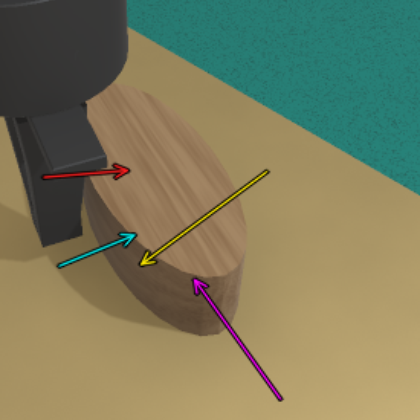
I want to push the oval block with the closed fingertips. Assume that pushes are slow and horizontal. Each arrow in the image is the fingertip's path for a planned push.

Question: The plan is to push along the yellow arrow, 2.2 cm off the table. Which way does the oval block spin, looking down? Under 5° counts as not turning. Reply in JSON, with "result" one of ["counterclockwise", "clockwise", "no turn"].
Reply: {"result": "clockwise"}
